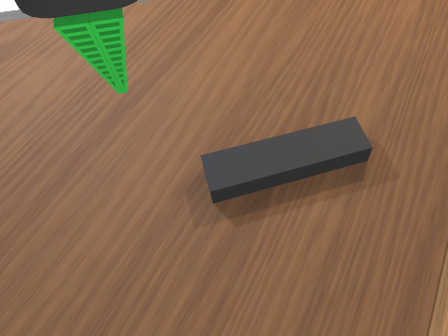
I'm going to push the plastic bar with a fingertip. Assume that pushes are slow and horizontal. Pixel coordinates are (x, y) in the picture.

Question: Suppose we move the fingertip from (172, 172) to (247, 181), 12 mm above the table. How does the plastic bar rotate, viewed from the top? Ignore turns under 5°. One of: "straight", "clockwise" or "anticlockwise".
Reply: anticlockwise
